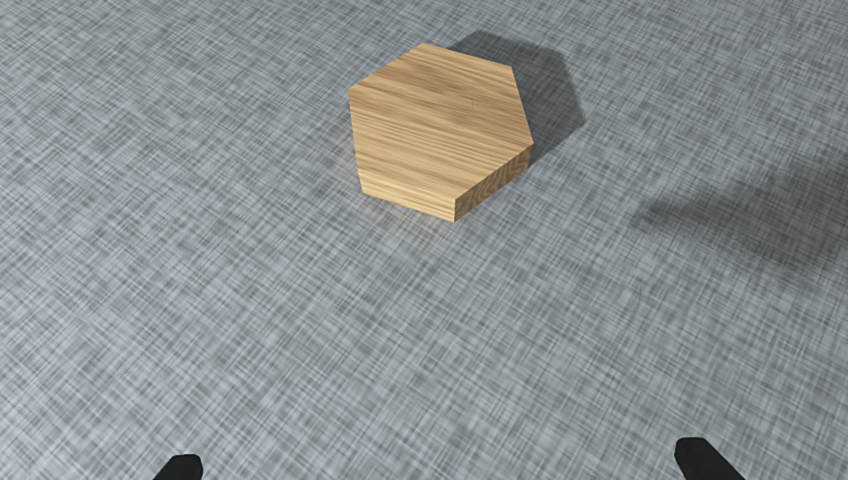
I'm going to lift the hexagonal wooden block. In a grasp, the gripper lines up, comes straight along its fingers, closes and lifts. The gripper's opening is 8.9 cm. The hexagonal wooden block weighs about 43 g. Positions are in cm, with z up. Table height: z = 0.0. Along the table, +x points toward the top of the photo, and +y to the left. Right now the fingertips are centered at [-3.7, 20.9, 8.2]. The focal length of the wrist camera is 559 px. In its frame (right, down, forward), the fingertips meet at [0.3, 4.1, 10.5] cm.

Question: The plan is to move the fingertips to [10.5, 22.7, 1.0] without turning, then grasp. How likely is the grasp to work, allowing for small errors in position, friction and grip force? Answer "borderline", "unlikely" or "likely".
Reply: unlikely
